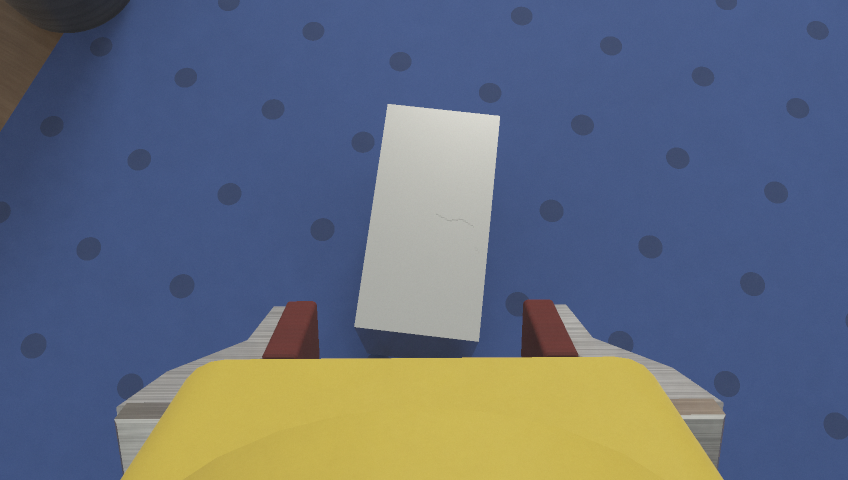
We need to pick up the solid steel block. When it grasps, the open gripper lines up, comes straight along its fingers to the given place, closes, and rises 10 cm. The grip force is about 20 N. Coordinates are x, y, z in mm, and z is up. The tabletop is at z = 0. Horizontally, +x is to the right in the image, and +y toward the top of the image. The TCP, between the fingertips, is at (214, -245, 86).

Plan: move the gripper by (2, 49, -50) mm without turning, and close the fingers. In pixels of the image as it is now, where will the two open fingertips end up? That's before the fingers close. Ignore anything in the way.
(353, 209) and (501, 208)

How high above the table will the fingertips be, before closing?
36 mm

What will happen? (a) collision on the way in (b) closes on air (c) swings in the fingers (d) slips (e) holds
e

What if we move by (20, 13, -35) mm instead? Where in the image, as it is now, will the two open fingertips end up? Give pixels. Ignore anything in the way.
(406, 308) and (572, 307)

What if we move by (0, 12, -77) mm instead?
(350, 335) and (490, 334)

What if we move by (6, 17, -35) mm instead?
(359, 294) and (524, 293)
